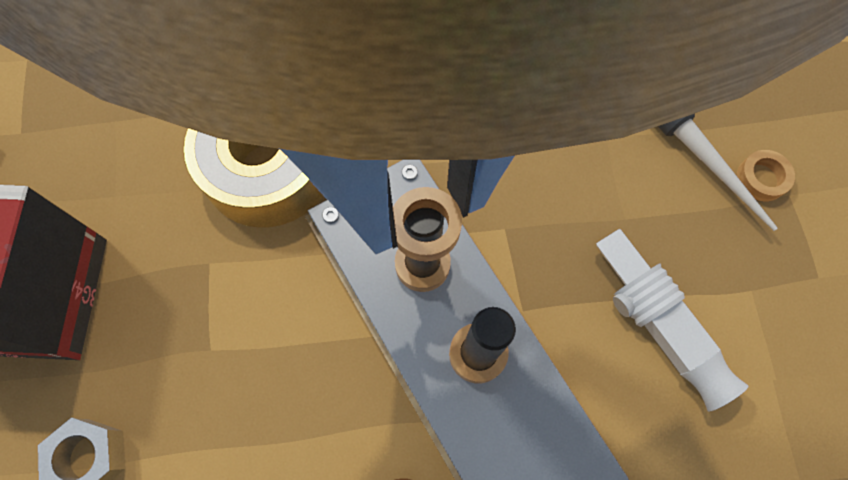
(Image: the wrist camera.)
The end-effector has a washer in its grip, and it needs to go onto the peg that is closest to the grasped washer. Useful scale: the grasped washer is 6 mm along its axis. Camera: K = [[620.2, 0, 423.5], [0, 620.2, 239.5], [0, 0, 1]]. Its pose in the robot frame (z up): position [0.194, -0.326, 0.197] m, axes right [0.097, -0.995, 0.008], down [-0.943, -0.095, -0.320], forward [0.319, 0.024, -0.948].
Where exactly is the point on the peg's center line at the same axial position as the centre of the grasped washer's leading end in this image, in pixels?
(423, 215)

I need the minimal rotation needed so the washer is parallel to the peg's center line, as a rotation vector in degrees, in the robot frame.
[0, 0, 0]

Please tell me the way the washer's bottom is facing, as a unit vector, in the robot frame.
[0.00, 0.00, -1.00]

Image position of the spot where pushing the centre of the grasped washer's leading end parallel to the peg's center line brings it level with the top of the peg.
(425, 229)

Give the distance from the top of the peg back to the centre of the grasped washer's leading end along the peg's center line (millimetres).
0.7 mm

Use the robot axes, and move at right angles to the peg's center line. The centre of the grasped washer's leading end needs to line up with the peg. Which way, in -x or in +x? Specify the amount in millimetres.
+x, 3.2 mm

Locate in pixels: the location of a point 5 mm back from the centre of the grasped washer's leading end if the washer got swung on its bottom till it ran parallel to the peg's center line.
(425, 221)

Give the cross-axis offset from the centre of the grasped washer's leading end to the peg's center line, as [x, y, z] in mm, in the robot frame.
[3.2, 0.8, 0.0]

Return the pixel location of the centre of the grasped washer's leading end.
(425, 228)

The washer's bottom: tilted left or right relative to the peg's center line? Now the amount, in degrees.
0 degrees

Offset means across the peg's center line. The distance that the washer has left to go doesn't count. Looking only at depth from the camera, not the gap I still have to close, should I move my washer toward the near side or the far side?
Toward the far side.

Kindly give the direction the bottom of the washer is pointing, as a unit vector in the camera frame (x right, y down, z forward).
[-0.01, 0.32, 0.95]

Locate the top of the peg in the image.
(423, 216)

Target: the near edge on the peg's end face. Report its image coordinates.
(423, 233)

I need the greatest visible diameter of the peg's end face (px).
36 px

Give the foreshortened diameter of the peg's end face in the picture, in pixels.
33 px

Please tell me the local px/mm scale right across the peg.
4.1

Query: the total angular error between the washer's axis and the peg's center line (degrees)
0 degrees
